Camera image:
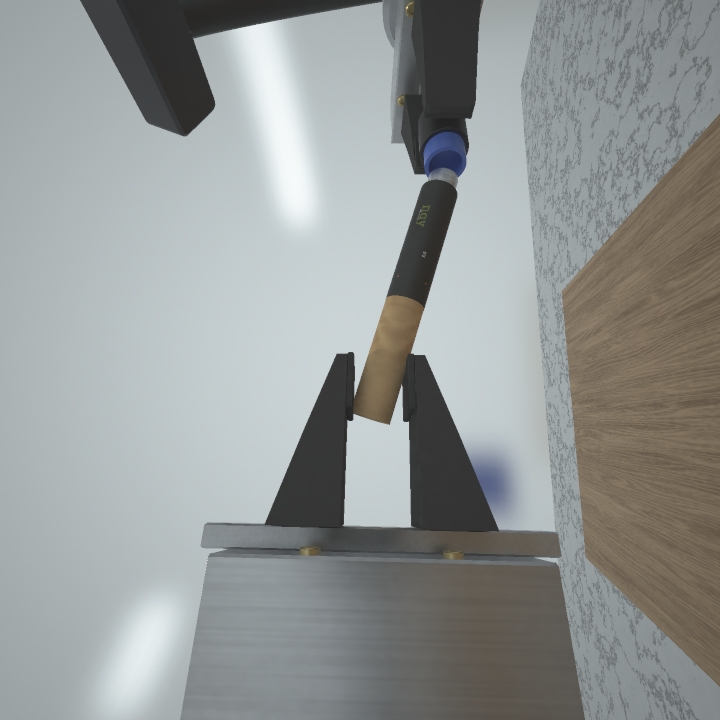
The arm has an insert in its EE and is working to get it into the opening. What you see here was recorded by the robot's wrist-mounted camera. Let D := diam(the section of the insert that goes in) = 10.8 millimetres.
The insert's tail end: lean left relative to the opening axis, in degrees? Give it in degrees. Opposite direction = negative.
19

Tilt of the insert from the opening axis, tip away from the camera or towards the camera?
Towards

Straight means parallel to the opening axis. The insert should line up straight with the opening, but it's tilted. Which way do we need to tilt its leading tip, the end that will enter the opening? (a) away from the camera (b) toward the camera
a

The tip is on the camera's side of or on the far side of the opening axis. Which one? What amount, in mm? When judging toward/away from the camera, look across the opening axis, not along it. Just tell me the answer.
Far side, 2 mm

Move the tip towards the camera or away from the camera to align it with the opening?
Towards
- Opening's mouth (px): (445, 165)
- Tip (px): (443, 178)
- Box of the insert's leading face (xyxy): [429, 167, 457, 188]
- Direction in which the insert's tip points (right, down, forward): [0.30, -0.93, 0.20]
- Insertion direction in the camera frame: [0.02, -0.92, 0.40]
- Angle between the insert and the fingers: 20°
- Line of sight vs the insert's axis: 50°
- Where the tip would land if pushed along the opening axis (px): (442, 170)
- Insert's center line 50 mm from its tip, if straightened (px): (454, 293)
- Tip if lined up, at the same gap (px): (446, 174)
